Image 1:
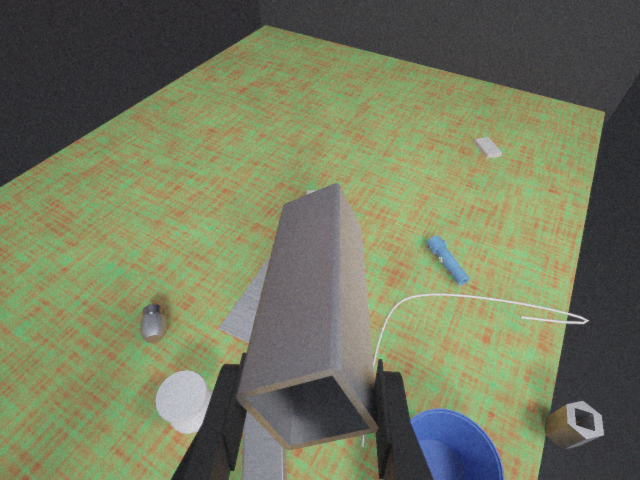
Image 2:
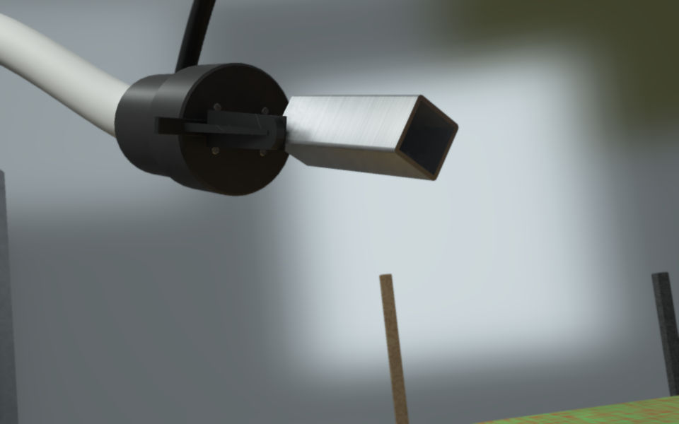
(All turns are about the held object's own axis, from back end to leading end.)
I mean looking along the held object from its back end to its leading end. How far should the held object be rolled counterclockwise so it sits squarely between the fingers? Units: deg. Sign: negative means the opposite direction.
-26
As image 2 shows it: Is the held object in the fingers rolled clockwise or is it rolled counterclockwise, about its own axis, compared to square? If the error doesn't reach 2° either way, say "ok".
Clockwise
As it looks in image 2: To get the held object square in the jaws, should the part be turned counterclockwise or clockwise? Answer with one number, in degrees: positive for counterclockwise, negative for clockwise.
26
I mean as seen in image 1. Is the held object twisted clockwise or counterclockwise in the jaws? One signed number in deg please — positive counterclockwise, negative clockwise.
26
